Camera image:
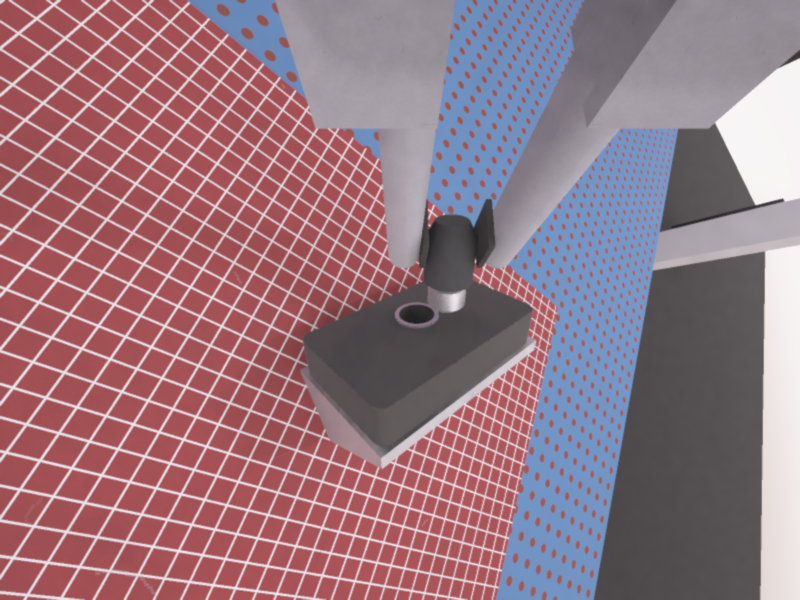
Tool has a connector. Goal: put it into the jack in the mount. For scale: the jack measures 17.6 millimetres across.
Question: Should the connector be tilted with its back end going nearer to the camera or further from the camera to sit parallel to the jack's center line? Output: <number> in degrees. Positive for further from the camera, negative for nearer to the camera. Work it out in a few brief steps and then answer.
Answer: If it were straight, the connector would be seen about 58° from end-on
It's seen about 57° from end-on
Its back end leans 58 - 57 = 1° nearer to the camera, so its tip points further from the camera
Answer: +1
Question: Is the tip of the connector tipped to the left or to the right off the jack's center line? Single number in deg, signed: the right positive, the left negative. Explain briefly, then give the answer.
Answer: Tip at [445, 305]
30 mm back along its center line: [450, 245]
If it were straight, that would be at [448, 244]
The difference has a component of 2.2 px to the right
At about 2.41 px/mm, that's 2.2 / 2.41 = 0.9 mm
Its back end leans asin(0.9 / 30) = 2° that way, so its tip points to the left
Answer: -2
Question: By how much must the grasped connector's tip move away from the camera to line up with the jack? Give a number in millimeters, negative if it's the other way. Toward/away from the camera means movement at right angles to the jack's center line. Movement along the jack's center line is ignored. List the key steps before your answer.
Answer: Tip at [445, 305], jack at [416, 313]
Gap along the axis ≈ 9.1 mm
Pushed straight in, it lands at [444, 322]
Its miss has a component of 7.5 px nearer to the camera
Scale that way ≈ 1.15 px/mm
Offset = 7.5 / 1.15 = 6.5 mm
Answer: +6.5
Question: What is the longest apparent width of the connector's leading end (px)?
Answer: 26
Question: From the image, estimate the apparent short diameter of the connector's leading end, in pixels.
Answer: 14
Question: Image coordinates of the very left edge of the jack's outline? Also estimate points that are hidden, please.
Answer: [399, 313]
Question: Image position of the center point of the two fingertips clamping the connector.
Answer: [449, 247]
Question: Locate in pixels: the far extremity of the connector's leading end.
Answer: [445, 298]
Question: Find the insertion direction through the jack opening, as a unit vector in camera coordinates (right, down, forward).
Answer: [0.03, 0.86, 0.51]
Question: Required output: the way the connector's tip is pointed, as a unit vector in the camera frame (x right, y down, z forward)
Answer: [0.00, 0.84, 0.54]
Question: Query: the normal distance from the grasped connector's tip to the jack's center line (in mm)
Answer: 15.1
